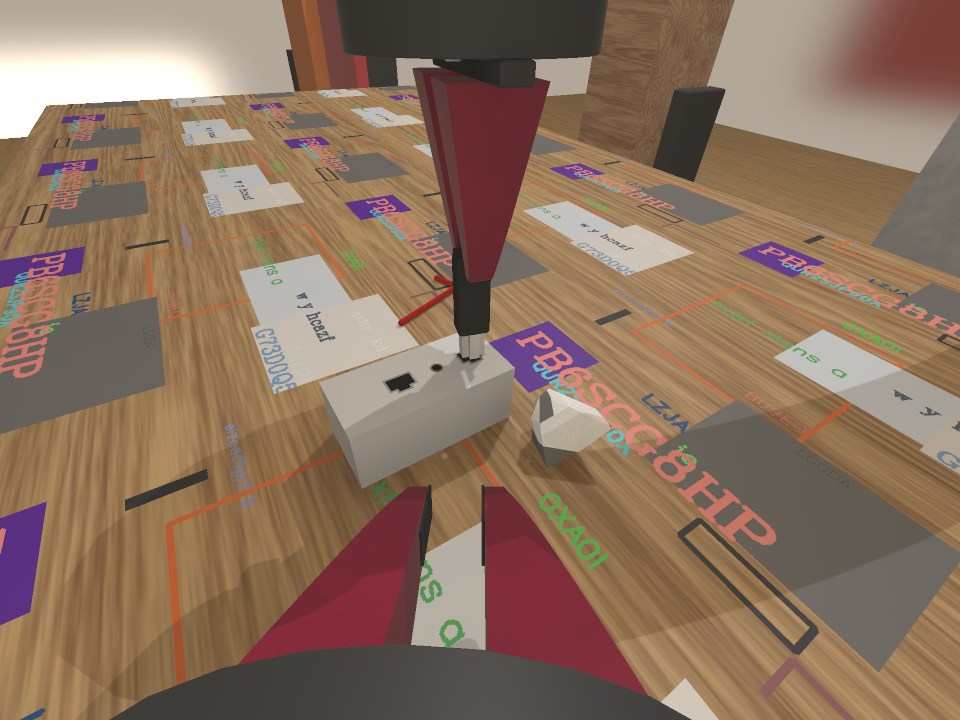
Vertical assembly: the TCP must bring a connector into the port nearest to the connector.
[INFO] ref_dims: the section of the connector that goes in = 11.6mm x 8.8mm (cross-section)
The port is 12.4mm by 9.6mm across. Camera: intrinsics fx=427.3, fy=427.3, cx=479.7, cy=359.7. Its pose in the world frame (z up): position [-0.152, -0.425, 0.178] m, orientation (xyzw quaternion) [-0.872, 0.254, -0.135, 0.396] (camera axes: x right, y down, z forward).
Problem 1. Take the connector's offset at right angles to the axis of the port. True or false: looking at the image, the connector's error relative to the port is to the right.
True
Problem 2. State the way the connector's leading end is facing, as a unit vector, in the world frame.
[0.00, -0.05, -1.00]
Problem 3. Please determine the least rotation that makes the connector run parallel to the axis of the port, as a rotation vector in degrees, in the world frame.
[3, 0, 0]
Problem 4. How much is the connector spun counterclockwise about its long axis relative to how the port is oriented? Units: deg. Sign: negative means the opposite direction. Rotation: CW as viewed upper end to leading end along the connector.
-17
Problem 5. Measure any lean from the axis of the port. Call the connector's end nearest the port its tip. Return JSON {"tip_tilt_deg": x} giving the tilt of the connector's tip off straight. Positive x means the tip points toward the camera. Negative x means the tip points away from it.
{"tip_tilt_deg": 3}
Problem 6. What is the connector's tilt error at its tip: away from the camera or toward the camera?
The tip is off by 3° toward the camera.
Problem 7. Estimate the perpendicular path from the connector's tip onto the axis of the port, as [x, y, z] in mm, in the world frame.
[-0.5, 0.7, 0.0]
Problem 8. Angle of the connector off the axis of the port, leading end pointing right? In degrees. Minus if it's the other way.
+2
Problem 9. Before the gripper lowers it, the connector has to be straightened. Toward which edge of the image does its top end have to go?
Right
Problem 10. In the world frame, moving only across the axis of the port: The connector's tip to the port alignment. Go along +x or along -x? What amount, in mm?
-x, 1 mm
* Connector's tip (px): (471, 352)
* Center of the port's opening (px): (470, 354)
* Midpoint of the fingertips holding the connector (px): (473, 270)
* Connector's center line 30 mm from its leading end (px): (471, 301)
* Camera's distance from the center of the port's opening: 22.2 cm
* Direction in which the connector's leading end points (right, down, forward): [-0.01, 0.79, 0.62]
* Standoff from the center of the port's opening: 1 mm
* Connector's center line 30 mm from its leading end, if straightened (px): (473, 303)
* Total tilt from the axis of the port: 3°
